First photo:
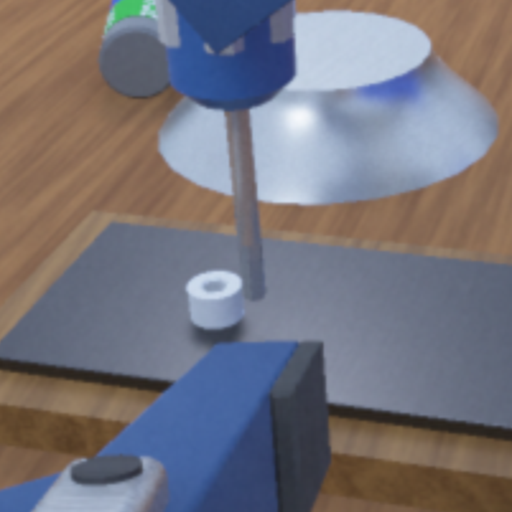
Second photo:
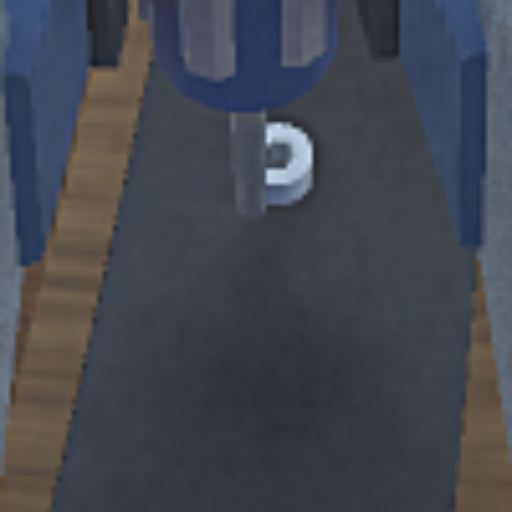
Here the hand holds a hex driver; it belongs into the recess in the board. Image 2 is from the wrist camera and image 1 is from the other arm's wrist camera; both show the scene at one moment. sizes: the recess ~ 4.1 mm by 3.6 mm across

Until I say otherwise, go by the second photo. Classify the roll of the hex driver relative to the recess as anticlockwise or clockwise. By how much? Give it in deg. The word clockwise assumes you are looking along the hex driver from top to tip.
Hard to tell from this view: somewhere between 19° clockwise and 20° anticlockwise. I'd look again from closer, or from another side.
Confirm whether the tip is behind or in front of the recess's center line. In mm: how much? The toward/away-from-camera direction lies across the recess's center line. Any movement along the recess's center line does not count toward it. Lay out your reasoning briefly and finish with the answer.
The second photo: tip at x=251, y=206, recess at x=277, y=154
The first photo: tip at x=254, y=296, recess at x=214, y=285
Let g be the gap along the axis, d the offset away from the second photo's camera, and s the offset to the right in the second photo
s ≈ -3.1 mm
In the second photo it looks -6.2 mm out along the axis: 0.48 g + 0.87 d + 0.02 s = -6.2
In the first photo it looks -2.4 mm out along the axis: 0.86 g + 0.14 d + 0.49 s = -2.4
Solving: g = 0.1 mm, d = -7.1 mm
Answer: in front, 7.1 mm
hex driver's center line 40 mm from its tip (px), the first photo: x=231, y=55
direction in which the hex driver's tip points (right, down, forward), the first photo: [0.03, 0.88, 0.48]
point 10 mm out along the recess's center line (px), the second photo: x=277, y=111
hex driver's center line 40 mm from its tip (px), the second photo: x=244, y=16
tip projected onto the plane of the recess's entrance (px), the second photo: x=251, y=207
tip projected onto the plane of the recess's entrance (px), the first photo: x=254, y=297
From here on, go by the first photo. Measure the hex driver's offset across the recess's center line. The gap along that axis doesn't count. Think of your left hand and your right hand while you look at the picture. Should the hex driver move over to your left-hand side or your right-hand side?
It should move over to the left-hand side.
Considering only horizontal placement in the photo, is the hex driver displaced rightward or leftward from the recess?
It's displaced rightward.
